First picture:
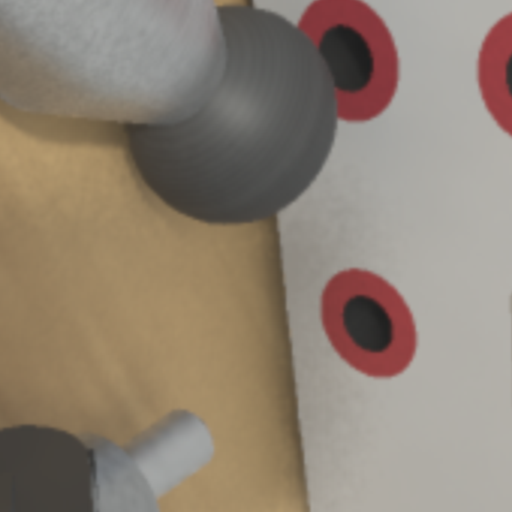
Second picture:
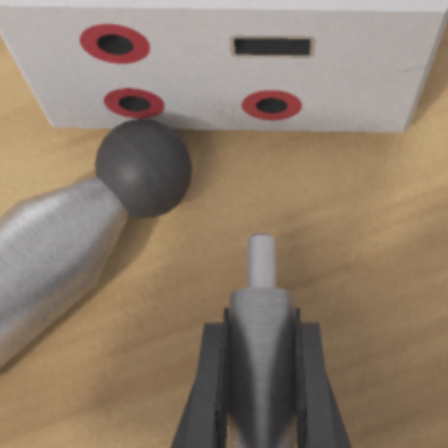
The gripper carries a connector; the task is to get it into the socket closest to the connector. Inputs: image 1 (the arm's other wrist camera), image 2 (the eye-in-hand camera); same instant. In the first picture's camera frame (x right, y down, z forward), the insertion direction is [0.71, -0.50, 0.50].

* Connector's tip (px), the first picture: (195, 432)
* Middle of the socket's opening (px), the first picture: (367, 324)
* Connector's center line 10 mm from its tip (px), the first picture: (116, 488)
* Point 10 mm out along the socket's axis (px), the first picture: (301, 369)
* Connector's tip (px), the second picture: (261, 236)
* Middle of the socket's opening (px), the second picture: (271, 105)
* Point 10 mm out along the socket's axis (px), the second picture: (270, 157)
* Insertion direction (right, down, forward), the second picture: [0.02, -0.99, 0.15]
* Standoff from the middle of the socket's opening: 25.3 mm
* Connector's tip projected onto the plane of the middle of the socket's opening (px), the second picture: (264, 103)
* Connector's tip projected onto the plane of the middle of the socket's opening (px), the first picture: (373, 312)

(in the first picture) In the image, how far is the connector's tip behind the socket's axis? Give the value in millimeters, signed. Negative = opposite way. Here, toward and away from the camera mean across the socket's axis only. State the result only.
-1.4

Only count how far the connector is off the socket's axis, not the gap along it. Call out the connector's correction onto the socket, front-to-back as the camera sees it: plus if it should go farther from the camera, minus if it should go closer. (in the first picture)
+1.4 mm

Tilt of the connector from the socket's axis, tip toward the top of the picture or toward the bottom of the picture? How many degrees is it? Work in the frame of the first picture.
Up, 1 degree
